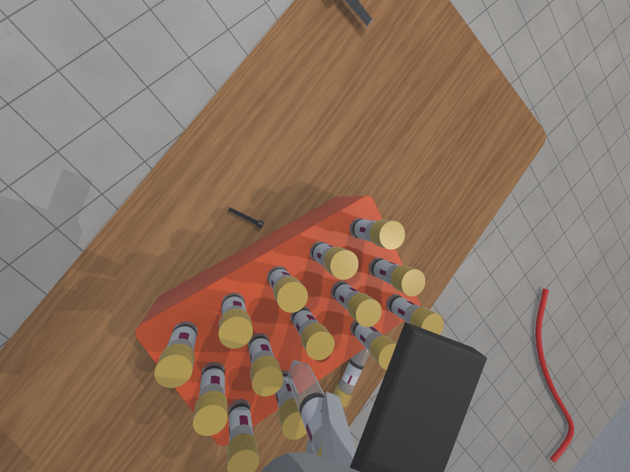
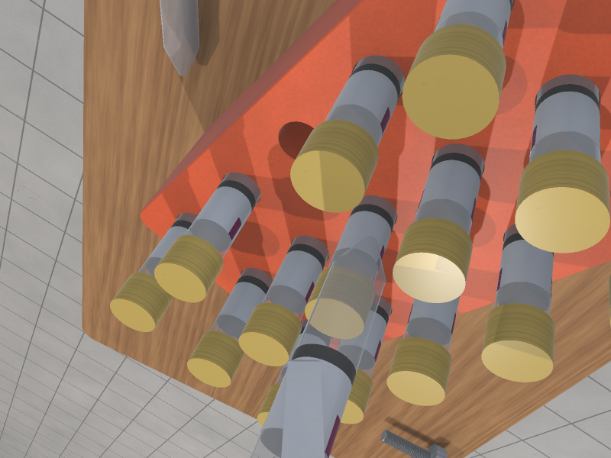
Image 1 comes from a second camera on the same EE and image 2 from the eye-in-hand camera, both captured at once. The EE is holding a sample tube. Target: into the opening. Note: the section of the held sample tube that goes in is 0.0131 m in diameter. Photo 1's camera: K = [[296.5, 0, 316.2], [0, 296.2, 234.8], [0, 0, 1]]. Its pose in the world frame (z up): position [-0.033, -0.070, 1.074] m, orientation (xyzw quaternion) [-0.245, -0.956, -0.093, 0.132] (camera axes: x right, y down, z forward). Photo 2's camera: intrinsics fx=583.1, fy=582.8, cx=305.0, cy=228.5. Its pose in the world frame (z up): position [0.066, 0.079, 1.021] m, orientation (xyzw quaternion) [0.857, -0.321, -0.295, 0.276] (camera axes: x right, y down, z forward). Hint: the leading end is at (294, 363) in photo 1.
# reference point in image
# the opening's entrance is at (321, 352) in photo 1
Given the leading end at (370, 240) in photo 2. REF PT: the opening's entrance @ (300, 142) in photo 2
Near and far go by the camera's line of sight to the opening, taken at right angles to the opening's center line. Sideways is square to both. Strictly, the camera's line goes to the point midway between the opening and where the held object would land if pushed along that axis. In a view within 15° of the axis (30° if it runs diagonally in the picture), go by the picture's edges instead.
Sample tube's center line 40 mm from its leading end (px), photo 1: (315, 411)
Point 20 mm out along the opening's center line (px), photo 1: (332, 368)
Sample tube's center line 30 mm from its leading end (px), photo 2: (334, 337)
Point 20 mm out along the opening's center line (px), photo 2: (275, 185)
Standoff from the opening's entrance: 29 mm
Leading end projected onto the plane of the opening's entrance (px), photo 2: (397, 170)
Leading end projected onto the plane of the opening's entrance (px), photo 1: (284, 339)
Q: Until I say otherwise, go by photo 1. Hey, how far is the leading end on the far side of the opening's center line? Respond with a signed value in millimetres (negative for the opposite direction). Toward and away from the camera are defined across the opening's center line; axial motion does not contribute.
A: -23
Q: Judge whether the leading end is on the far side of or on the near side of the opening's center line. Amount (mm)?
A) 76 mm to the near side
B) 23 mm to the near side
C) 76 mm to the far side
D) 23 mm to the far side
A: B
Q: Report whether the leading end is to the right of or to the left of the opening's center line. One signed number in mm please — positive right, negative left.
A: -17
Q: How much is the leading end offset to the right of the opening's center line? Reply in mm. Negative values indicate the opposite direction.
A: -17
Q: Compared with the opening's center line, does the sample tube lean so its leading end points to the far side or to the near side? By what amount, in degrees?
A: 0.0°
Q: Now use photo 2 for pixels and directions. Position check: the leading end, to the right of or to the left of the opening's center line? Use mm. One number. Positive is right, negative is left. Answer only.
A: +28
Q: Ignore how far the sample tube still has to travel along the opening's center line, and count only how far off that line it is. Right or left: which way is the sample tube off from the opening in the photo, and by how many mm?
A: Right, 28 mm
